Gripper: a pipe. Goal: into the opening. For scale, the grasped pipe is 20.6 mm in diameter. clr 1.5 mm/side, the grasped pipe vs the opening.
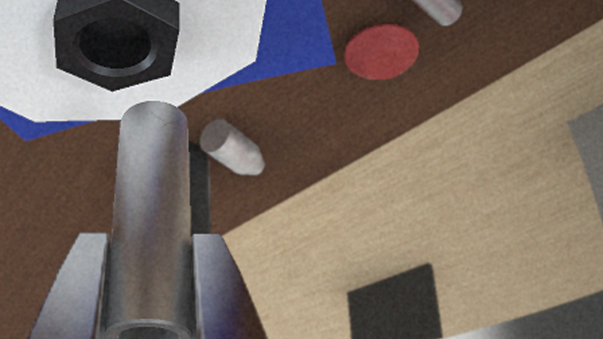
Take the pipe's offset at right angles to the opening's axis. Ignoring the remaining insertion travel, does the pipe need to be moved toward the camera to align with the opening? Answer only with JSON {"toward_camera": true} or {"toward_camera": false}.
{"toward_camera": true}

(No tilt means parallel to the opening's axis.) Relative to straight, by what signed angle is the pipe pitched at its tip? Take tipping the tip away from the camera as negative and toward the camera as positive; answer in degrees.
-8°

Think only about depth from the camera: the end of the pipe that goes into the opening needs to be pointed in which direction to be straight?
Toward the camera

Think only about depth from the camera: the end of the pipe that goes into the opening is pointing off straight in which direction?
Away from the camera

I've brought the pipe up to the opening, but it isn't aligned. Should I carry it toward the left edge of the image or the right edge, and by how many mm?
The left edge, 13.7 mm

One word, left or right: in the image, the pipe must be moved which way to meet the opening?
left

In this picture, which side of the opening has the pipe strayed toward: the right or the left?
It has strayed toward the right.
